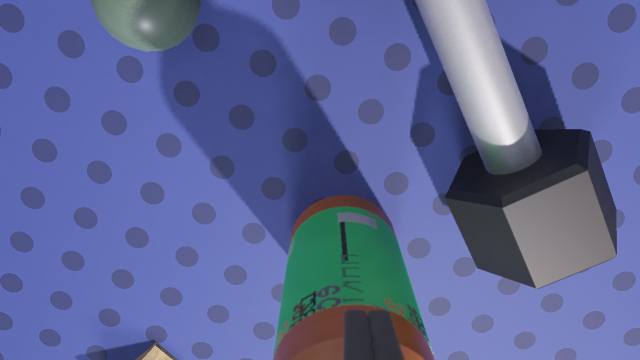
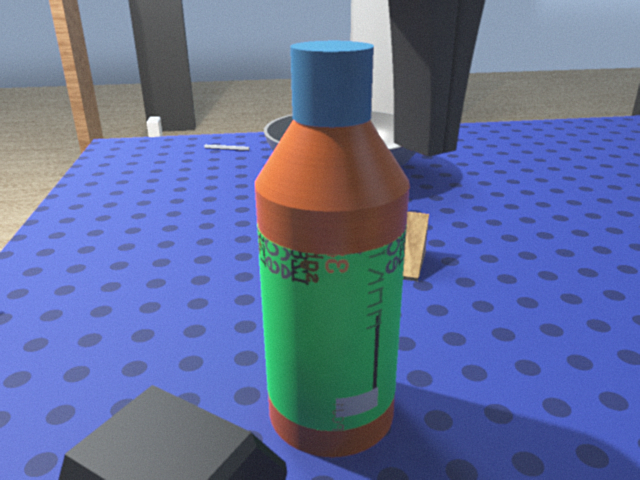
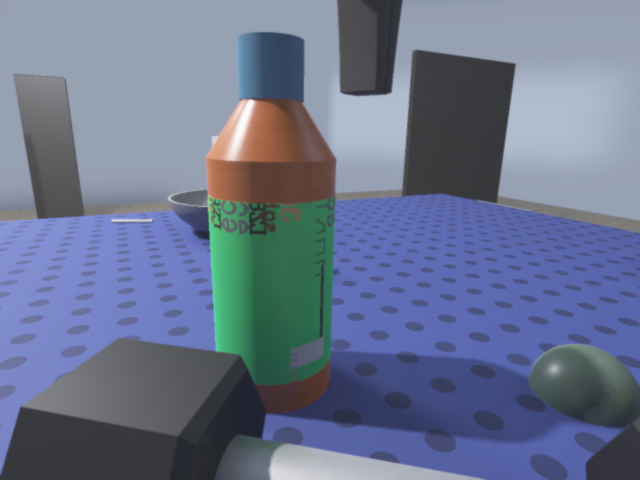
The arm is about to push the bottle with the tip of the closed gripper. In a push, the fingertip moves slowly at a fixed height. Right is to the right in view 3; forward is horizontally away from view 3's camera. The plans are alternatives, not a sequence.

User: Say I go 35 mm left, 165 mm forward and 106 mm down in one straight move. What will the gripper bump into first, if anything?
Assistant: The bottle

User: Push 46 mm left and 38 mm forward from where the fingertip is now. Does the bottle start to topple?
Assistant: Yes.

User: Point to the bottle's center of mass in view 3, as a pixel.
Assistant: [273, 254]

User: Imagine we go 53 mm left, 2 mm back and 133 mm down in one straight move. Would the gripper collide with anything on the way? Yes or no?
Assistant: Yes

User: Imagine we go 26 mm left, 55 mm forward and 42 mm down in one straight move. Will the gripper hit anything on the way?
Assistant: Yes.
